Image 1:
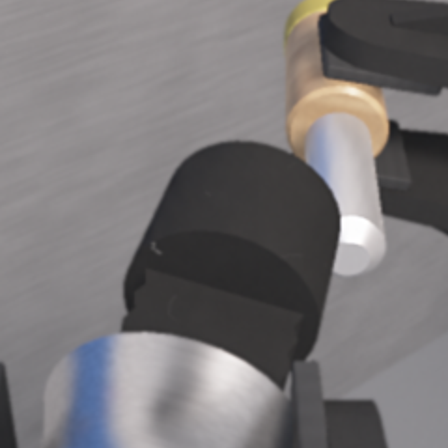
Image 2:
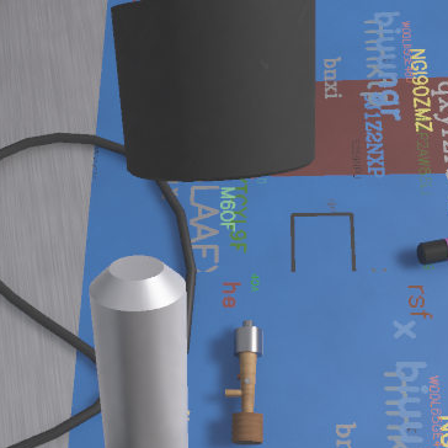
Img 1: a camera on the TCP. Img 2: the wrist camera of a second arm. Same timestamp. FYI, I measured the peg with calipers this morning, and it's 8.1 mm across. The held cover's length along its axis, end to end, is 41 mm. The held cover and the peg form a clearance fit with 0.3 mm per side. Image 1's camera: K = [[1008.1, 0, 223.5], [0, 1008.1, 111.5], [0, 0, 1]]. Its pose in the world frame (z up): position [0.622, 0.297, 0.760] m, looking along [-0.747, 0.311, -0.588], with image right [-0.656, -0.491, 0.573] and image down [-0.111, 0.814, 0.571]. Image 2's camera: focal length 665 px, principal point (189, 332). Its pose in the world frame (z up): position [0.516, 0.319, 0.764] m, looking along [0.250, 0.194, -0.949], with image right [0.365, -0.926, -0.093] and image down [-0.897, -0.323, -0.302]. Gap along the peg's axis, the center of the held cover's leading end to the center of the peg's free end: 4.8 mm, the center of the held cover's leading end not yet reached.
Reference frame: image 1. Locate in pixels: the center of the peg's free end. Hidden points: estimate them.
(347, 258)
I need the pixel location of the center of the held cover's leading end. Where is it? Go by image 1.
(253, 213)
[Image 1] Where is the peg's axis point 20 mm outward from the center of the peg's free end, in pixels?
(360, 404)
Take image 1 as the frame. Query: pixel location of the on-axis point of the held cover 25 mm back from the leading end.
(183, 414)
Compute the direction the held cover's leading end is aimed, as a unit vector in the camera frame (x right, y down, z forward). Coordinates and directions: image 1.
[0.23, -0.52, 0.82]
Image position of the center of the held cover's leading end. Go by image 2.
(220, 165)
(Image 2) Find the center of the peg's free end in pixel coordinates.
(136, 267)
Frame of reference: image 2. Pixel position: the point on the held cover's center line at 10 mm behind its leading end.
(214, 47)
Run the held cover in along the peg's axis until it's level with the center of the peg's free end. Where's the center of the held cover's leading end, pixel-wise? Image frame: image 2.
(219, 213)
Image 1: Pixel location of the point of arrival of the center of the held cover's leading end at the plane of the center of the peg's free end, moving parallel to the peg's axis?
(254, 185)
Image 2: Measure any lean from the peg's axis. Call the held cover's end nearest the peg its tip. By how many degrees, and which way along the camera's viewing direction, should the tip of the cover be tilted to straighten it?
10.2° away from the camera
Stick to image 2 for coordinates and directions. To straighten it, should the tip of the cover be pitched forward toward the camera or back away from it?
The tip should be pitched back away from the camera.
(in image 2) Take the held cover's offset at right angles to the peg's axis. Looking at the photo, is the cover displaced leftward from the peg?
No
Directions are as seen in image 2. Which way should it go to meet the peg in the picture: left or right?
Left
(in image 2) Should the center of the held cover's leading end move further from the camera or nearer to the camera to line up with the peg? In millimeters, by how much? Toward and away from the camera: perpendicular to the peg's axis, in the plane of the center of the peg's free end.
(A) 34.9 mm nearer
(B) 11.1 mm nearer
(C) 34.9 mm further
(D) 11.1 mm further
B
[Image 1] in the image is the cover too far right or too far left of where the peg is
too far left
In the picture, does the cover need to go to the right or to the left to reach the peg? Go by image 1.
It needs to go to the right.
